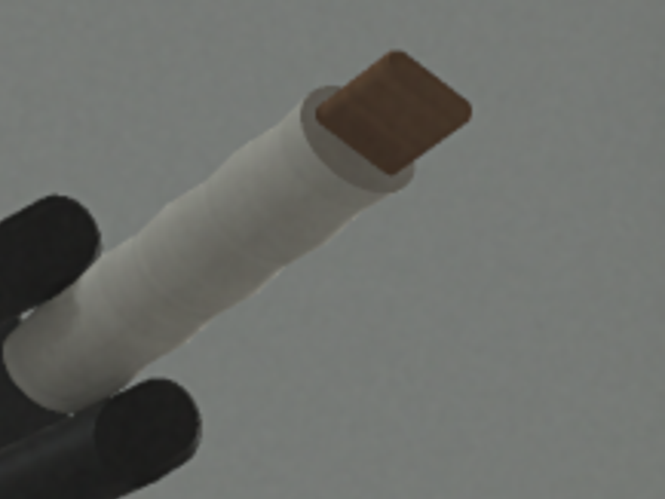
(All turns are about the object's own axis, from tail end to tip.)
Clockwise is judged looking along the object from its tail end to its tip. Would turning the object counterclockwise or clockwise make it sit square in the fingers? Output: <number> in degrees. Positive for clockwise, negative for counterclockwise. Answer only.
-24.2
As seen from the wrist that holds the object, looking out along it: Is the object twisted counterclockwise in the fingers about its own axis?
no
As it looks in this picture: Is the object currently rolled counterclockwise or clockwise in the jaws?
counterclockwise
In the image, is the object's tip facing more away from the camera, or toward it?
toward
